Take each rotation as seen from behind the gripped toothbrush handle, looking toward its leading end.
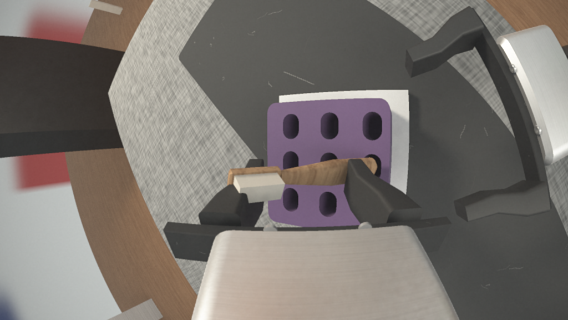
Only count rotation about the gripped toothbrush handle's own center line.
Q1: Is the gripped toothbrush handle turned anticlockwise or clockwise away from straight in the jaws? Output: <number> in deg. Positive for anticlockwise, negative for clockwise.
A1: -27
